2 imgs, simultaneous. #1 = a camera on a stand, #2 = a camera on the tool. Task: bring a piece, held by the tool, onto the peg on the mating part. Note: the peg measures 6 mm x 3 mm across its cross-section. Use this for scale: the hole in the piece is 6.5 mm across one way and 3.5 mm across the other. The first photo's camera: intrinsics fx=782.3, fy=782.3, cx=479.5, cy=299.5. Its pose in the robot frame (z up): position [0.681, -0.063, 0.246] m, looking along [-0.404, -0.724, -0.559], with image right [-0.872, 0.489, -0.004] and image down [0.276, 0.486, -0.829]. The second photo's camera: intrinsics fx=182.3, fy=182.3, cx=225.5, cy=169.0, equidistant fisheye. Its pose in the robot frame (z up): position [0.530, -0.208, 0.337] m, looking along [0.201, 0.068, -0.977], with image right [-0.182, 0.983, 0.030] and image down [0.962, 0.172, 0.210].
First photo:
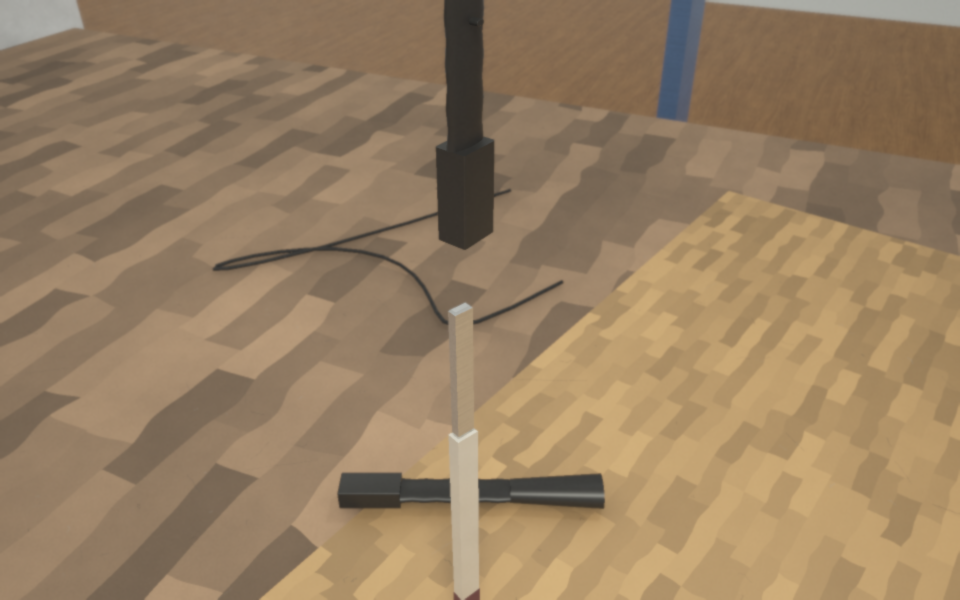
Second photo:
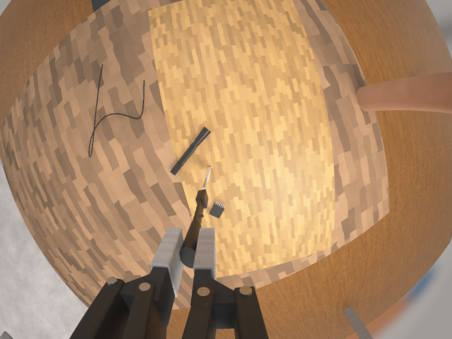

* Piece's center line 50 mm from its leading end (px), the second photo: [198, 215]
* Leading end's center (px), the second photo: [203, 194]
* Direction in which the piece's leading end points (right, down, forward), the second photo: [-0.04, -0.21, 0.98]
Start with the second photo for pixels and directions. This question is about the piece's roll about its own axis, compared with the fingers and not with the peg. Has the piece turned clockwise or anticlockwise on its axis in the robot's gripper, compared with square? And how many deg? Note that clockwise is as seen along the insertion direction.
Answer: Anticlockwise, 12 deg
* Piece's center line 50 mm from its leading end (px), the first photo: [464, 32]
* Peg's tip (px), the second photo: [203, 189]
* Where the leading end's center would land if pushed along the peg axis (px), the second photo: [204, 188]
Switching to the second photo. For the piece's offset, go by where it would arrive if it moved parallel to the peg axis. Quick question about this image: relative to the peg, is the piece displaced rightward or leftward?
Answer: It's displaced rightward.
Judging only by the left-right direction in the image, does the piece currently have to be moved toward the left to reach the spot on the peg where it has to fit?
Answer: Yes
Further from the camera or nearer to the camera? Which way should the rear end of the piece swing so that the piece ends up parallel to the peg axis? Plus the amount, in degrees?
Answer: 0 deg
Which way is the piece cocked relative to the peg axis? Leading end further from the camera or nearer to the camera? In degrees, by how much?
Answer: 0 deg
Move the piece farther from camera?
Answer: Yes
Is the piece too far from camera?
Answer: No
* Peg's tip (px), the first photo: [460, 307]
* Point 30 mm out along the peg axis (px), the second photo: [201, 198]
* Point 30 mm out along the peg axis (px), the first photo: [458, 206]
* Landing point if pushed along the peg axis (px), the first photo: [467, 307]
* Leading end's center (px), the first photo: [466, 236]
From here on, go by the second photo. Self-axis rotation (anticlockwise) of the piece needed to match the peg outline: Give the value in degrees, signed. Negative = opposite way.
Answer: -12
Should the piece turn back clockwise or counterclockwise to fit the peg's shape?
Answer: clockwise
